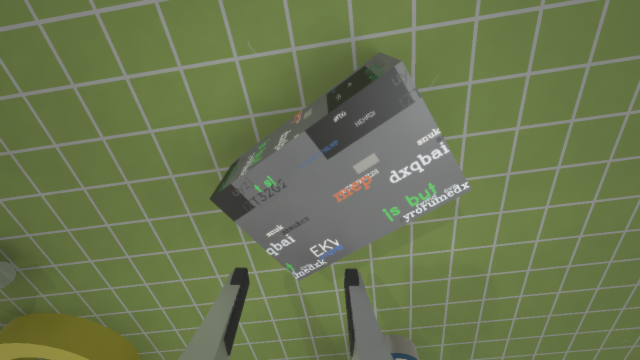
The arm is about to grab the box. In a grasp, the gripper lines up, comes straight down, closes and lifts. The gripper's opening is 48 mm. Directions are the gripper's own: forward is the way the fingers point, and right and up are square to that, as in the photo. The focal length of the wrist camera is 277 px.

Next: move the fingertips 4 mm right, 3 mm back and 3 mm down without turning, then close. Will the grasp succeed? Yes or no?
No

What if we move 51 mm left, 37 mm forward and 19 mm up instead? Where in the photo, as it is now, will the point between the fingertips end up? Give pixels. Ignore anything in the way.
(213, 203)

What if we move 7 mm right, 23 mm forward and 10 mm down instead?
(311, 256)

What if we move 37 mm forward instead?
(300, 229)

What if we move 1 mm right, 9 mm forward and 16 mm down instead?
(301, 284)

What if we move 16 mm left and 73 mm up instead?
(250, 138)

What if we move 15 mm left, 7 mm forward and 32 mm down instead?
(272, 304)
